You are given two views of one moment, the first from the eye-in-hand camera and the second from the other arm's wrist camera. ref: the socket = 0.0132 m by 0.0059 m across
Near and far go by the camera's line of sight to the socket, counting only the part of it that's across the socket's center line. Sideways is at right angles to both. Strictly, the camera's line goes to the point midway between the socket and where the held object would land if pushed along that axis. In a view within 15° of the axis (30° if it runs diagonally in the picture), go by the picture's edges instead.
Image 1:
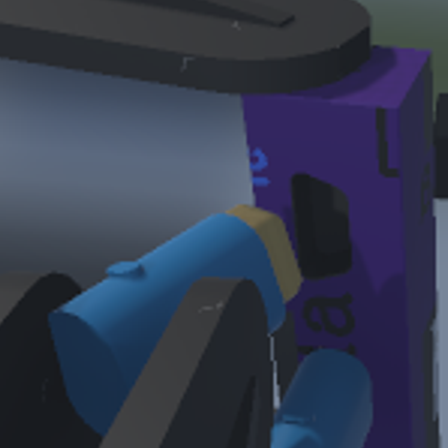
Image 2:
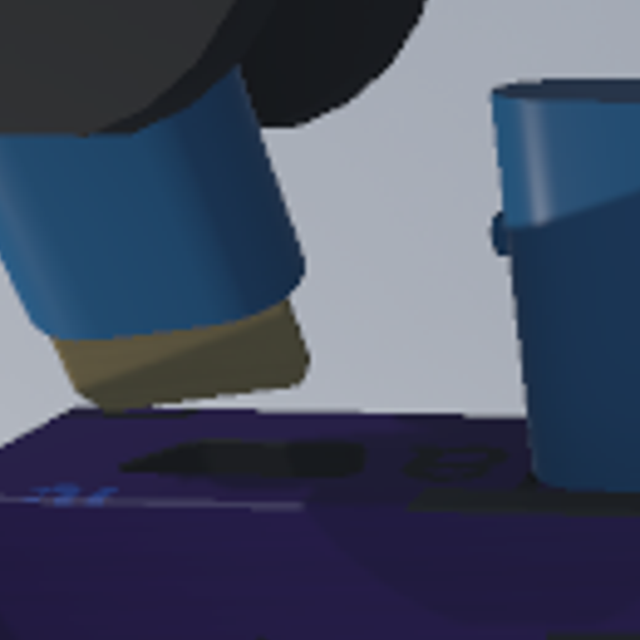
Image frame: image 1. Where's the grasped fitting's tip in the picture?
(278, 249)
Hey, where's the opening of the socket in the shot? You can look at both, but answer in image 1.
(322, 230)
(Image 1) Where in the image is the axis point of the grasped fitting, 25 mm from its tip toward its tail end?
(104, 369)
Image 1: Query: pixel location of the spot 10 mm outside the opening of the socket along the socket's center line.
(294, 277)
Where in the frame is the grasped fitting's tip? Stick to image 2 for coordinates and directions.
(207, 379)
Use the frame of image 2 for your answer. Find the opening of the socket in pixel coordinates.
(255, 457)
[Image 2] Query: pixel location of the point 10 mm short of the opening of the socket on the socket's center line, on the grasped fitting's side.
(225, 283)
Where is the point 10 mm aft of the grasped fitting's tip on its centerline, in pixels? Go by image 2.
(140, 216)
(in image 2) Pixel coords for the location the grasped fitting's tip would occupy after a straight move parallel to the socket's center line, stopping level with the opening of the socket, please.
(225, 475)
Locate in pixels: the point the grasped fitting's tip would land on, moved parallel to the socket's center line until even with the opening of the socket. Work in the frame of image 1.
(294, 224)
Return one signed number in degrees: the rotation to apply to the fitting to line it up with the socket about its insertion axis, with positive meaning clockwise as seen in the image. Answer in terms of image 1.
15.1
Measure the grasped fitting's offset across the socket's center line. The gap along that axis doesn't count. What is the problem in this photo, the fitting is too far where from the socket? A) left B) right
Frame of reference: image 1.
A
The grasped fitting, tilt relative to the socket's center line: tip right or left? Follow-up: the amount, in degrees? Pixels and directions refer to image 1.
Right, 16.8 degrees
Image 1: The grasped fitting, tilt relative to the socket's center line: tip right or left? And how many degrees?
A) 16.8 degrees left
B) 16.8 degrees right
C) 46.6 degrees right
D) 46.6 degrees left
B
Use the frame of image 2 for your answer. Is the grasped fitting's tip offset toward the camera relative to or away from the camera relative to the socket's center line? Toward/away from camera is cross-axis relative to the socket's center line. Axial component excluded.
Toward
